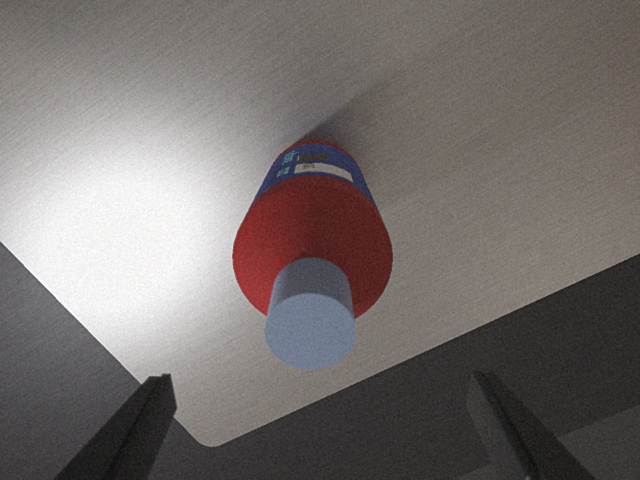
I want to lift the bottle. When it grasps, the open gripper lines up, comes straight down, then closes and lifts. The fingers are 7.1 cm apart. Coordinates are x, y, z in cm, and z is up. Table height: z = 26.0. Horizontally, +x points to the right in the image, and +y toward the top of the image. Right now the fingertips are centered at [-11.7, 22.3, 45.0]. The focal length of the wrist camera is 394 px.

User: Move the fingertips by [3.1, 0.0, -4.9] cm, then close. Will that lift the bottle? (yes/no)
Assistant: no

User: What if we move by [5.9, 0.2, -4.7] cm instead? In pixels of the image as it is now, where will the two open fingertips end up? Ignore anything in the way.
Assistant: [386, 287] and [589, 285]
